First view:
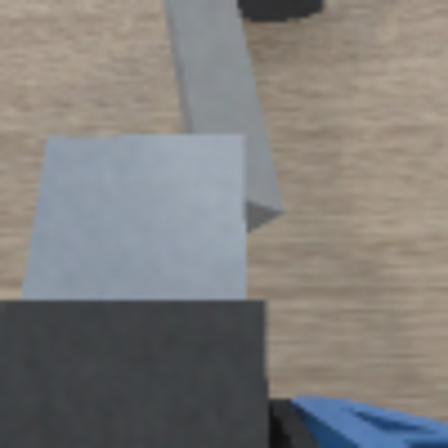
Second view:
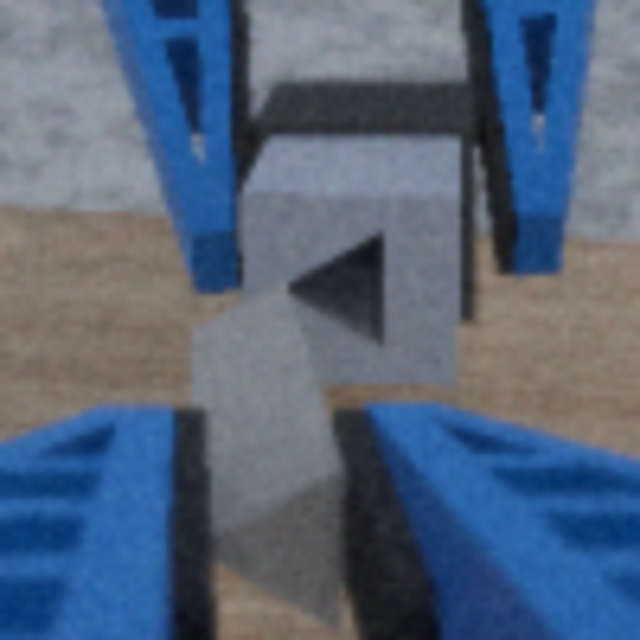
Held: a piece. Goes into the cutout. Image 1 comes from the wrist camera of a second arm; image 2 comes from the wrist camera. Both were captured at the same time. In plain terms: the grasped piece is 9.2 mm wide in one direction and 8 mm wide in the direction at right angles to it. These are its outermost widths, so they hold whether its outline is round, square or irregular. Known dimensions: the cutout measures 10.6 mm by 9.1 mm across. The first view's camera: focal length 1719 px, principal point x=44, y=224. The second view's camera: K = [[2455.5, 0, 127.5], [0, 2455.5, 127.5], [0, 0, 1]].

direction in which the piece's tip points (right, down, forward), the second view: [0.02, -0.07, 1.00]
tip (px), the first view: x=231, y=218
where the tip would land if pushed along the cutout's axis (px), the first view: x=231, y=235
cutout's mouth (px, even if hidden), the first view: x=147, y=209
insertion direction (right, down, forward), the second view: [0.14, -0.17, 0.97]
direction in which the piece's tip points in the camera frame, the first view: [0.04, 0.65, -0.76]
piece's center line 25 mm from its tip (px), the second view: x=262, y=381
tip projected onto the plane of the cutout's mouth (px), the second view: x=256, y=323
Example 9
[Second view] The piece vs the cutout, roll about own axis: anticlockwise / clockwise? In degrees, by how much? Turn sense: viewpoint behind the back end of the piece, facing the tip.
clockwise, 1°
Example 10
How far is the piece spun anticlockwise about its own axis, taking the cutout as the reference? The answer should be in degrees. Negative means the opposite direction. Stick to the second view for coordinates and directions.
-1
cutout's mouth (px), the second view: x=348, y=289
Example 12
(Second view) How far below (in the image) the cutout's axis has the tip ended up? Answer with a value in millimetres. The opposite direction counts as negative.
+3.3
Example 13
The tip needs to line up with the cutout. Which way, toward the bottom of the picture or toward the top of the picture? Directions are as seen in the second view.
up
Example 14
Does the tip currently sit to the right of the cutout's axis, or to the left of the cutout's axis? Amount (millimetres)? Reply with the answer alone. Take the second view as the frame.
left, 8.0 mm
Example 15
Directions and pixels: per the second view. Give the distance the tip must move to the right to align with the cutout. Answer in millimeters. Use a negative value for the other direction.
+8.0
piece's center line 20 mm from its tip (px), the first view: x=208, y=98
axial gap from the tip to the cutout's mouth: 2.9 mm
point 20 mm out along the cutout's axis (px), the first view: x=155, y=103
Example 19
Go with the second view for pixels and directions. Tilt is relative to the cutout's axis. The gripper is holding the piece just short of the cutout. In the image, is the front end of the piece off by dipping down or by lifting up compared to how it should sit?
down
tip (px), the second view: x=253, y=331
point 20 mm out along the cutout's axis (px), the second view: x=334, y=350
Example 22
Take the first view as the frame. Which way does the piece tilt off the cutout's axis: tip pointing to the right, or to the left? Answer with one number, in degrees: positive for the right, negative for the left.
+7
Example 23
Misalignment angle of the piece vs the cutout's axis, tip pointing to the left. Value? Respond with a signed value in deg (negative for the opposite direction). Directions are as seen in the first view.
-7
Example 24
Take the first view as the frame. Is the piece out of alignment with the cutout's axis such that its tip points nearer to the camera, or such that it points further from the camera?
further
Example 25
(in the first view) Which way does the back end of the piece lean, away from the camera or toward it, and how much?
Toward the camera, 6 degrees.
